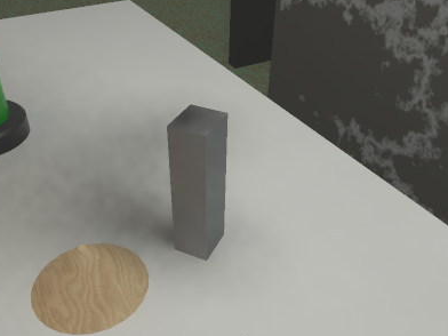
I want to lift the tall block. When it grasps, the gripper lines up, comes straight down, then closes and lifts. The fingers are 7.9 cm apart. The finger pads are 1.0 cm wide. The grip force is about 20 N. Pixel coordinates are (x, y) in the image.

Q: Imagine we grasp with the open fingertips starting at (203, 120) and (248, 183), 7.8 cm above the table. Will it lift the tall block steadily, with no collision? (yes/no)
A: no
